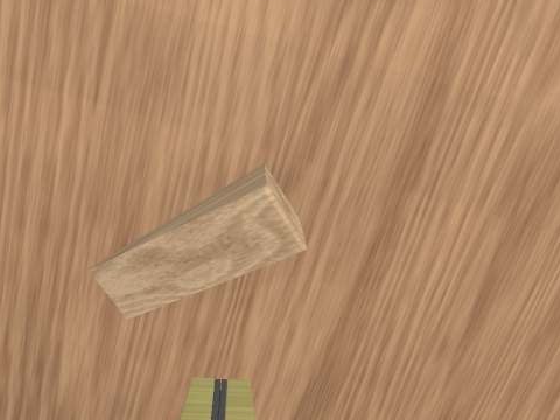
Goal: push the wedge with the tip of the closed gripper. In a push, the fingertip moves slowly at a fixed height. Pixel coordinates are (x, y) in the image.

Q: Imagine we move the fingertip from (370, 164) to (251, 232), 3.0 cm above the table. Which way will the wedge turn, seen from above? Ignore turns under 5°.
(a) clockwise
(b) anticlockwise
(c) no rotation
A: c
